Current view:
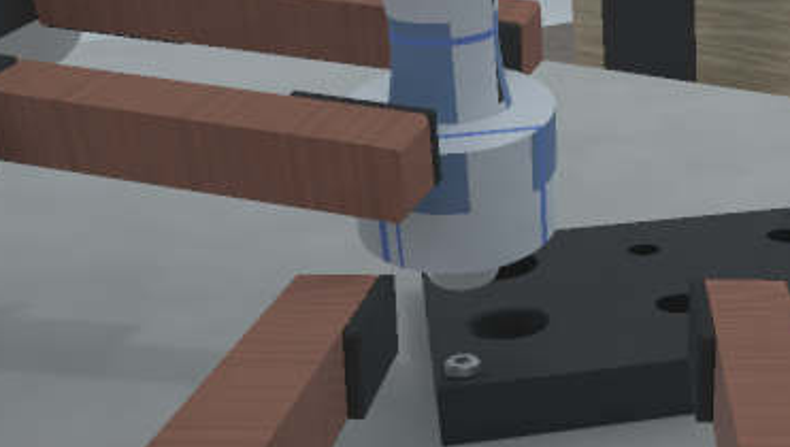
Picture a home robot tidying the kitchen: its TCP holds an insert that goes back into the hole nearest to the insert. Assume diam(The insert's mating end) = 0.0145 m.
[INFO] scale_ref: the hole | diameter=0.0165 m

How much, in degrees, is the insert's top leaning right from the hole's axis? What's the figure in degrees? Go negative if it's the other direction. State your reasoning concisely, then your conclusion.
Lower end at [463, 271]
50 mm back along its center line: [444, 38]
If it were straight, that would be at [441, 21]
The difference has a component of 3.4 px right
At about 5.52 px/mm, that's 3.4 / 5.52 = 0.6 mm
Its top leans asin(0.6 / 50) = 1° that way, so its lower end points left
Answer: 1
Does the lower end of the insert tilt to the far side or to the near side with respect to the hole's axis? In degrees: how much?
far side, 14°
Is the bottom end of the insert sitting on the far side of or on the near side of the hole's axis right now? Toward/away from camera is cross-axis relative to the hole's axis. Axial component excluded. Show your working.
Lower end at [463, 271], hole at [508, 322]
Gap along the axis ≈ 15.0 mm
Pushed straight in, it lands at [469, 339]
Its miss has a component of 13.1 px to the near side
Scale that way ≈ 1.81 px/mm
Offset = 13.1 / 1.81 = 7.2 mm
Answer: near side
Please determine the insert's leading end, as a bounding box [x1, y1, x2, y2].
[428, 253, 497, 290]
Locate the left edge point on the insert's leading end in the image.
[428, 273]
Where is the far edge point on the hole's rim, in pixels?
[506, 308]
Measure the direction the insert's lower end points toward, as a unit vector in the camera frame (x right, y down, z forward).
[-0.02, 0.84, 0.54]
